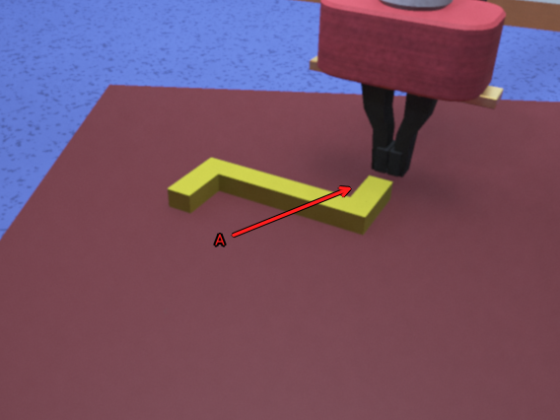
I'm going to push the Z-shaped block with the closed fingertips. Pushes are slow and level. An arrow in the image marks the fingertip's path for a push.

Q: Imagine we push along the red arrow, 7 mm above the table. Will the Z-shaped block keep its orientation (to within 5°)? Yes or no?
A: No
